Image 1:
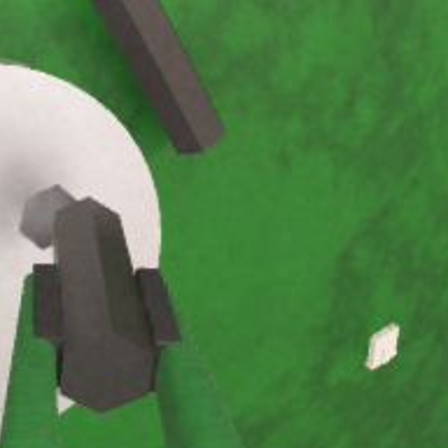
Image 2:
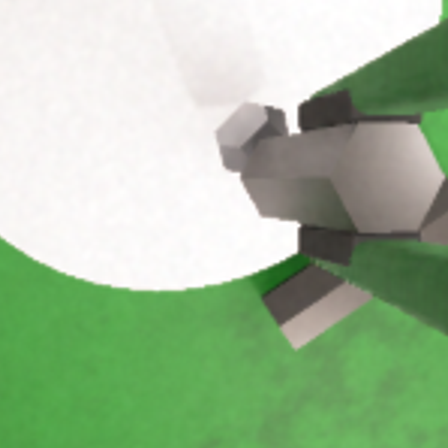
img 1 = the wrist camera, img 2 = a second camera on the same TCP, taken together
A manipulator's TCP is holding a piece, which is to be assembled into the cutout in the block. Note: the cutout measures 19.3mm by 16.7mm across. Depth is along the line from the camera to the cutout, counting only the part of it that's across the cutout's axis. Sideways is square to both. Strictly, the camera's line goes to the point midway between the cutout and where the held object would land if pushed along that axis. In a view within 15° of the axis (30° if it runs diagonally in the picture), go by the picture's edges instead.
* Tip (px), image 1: [85, 229]
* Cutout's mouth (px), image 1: [50, 217]
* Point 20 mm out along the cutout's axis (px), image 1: [83, 246]
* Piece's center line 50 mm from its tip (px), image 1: [102, 346]
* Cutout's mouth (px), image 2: [254, 139]
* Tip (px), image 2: [281, 178]
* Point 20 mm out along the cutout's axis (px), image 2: [282, 173]
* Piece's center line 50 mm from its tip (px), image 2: [367, 177]
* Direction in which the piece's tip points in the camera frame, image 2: [-0.31, 0.00, 0.95]
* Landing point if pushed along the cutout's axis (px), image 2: [260, 153]
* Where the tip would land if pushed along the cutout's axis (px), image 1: [61, 209]

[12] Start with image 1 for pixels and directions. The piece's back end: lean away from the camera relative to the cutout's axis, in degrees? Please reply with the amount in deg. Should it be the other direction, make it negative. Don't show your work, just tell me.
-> -14.7

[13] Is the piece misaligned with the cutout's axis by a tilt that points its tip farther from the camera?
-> Yes

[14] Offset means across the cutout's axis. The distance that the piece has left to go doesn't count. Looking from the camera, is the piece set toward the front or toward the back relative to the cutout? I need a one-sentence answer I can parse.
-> It is set toward the back.

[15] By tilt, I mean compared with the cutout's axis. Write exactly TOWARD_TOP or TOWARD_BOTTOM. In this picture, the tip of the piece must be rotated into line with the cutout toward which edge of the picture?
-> TOWARD_BOTTOM

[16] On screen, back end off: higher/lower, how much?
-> Lower, 17.8°

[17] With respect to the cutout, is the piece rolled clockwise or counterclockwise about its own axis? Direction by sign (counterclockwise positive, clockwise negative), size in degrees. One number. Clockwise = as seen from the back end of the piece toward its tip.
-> 10.5

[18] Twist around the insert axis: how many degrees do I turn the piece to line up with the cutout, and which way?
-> 10.5°, clockwise
